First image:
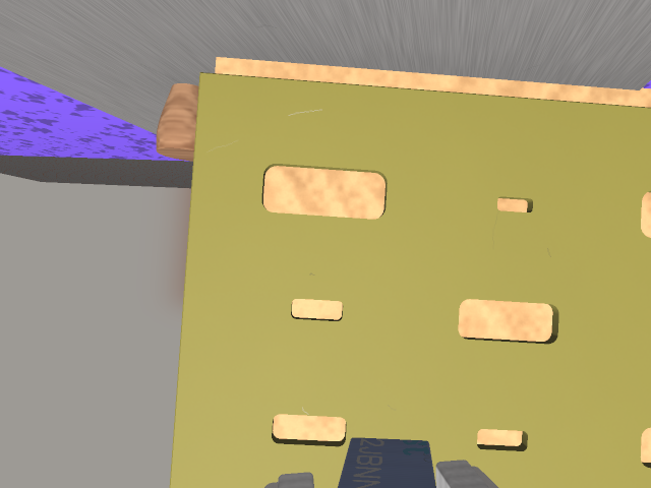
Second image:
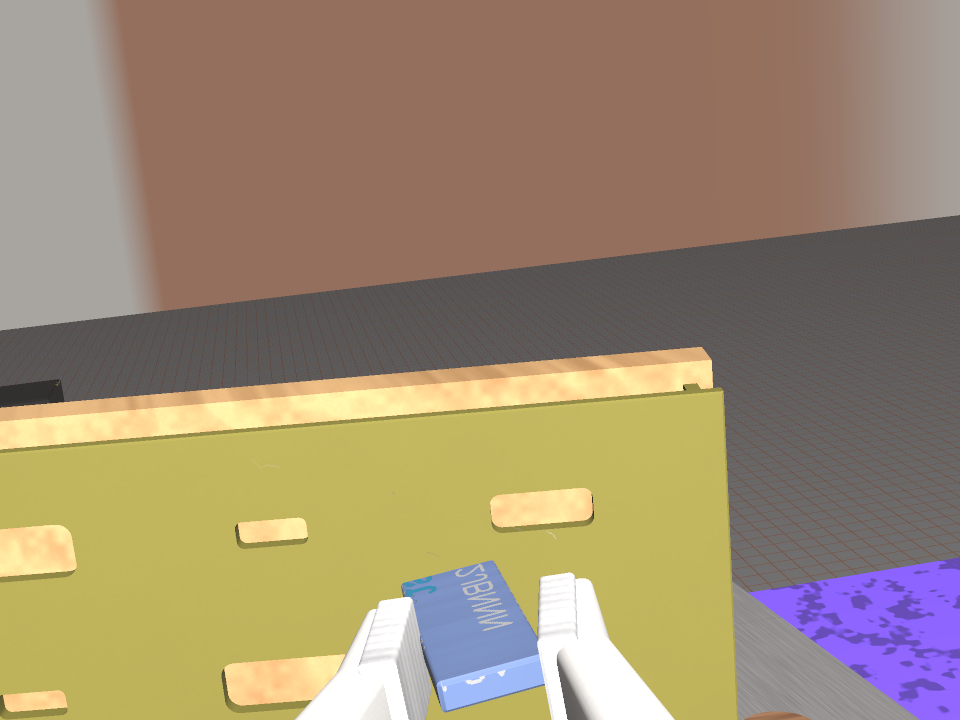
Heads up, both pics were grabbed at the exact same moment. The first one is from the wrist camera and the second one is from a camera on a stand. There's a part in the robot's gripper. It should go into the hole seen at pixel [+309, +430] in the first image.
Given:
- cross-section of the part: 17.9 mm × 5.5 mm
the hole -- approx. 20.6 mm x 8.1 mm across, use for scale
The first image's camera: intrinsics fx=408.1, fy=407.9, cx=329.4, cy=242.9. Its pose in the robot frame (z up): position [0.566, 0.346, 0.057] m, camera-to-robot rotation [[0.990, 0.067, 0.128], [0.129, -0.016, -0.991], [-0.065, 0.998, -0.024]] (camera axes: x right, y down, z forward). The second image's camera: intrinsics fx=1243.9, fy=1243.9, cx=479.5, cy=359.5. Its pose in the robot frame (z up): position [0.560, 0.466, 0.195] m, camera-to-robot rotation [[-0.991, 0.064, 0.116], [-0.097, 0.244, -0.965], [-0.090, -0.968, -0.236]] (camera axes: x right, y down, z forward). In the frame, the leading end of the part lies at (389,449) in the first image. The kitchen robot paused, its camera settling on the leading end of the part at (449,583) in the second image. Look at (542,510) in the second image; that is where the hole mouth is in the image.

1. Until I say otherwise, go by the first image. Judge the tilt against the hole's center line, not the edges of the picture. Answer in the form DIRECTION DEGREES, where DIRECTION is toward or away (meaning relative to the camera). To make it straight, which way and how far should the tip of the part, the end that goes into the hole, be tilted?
toward 3

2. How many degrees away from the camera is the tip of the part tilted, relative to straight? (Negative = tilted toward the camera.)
3°

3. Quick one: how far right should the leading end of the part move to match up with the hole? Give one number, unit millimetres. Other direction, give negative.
-19.2

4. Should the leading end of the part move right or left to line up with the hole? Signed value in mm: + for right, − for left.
-19.2

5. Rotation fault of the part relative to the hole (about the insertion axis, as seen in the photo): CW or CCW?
CCW

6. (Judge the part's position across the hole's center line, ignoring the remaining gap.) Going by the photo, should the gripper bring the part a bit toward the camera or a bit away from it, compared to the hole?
A bit away from the camera, 1.0 mm.

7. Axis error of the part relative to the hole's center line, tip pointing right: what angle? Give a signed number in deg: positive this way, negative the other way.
+11
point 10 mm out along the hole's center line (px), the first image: (308,447)
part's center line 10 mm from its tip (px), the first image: (388,472)
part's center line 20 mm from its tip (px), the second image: (470,628)
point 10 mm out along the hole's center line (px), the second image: (544,529)
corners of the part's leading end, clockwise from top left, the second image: (404,584), (490,562), (494,582), (408,604)
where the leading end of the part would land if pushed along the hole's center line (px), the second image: (452,542)
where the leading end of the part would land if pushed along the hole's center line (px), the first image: (376,415)
